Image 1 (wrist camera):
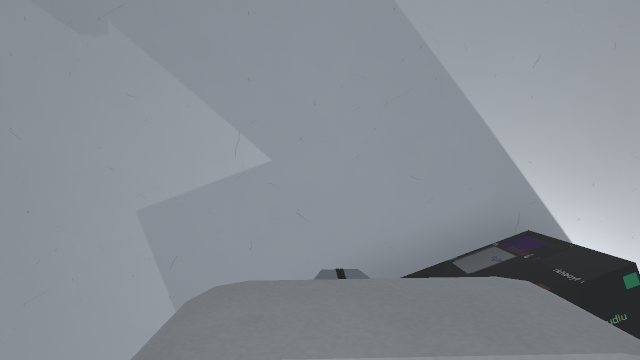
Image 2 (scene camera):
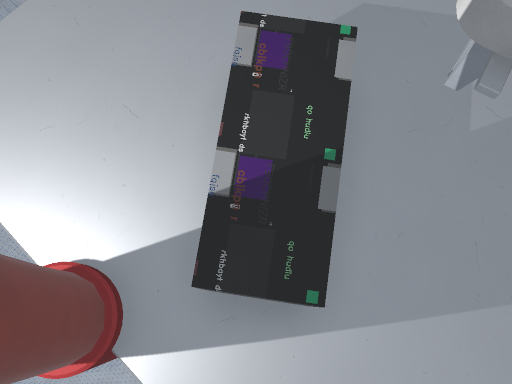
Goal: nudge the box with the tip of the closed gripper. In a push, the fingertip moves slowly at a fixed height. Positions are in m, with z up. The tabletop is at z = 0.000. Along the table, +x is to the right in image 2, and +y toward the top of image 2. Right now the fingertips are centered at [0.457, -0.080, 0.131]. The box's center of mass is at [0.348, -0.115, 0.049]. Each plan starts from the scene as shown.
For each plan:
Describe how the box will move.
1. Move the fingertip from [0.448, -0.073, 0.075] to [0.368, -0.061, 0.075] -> It slides, and turns counterclockwise by about 20° (seen from above).
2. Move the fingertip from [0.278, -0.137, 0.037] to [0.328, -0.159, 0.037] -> It slides, and turns counterclockwise by about 25° (seen from above).
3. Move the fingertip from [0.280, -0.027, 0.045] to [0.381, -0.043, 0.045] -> It slides, and turns clockwise by about 35° (seen from above).
